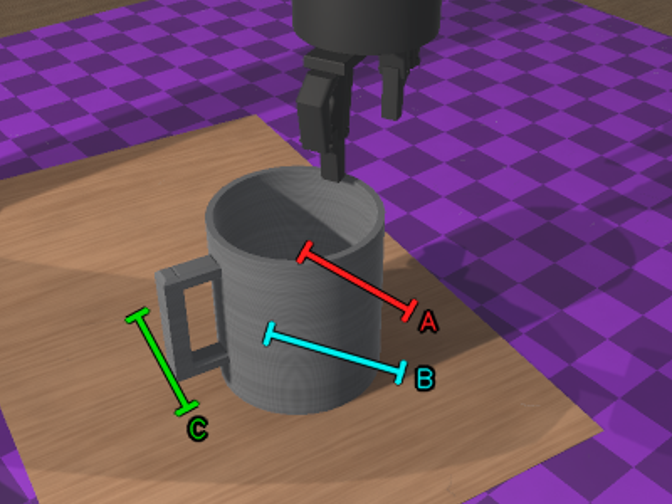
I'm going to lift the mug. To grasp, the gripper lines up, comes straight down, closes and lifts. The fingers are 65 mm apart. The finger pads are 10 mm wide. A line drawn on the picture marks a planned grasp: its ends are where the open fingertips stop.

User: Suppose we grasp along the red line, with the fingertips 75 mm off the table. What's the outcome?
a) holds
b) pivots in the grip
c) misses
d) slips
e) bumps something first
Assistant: a
